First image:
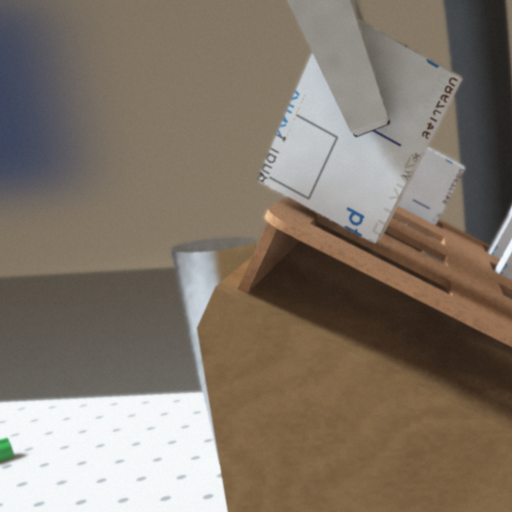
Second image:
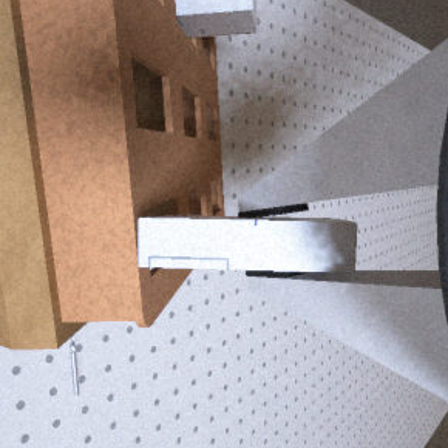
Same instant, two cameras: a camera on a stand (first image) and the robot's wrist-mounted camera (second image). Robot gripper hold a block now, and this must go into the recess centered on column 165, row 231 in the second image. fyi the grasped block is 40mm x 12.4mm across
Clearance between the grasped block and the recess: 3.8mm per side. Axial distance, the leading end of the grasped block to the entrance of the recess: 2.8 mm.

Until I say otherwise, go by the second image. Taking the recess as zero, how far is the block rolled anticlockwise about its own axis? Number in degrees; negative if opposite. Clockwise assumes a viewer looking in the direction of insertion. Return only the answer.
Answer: -6

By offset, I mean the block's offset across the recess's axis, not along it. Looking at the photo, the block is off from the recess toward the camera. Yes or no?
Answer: Yes

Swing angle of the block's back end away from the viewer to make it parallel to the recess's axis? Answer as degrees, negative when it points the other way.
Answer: -1

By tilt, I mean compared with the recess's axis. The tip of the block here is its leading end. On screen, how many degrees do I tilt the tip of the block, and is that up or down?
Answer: 3°, down

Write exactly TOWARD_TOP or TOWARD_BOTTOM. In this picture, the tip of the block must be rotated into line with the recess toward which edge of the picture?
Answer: TOWARD_BOTTOM

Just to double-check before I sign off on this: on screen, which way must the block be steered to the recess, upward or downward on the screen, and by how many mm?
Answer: Upward, 2 mm

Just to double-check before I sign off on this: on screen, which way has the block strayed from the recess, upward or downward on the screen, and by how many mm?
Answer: Downward, 2 mm
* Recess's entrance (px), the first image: (384, 253)
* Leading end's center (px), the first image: (320, 210)
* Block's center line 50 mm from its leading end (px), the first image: (393, 57)
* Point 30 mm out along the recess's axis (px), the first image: (428, 166)
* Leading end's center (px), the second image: (156, 237)
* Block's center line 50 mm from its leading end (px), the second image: (329, 241)
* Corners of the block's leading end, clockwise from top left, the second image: (138, 219), (171, 216), (171, 251), (138, 264)
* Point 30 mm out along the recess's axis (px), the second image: (254, 229)
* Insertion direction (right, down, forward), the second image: [-0.99, 0.03, 0.10]
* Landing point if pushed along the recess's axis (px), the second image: (147, 237)
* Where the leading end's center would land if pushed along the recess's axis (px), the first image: (317, 218)

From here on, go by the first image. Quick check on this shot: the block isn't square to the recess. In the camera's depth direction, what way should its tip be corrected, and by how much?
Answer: Toward the camera, 3°
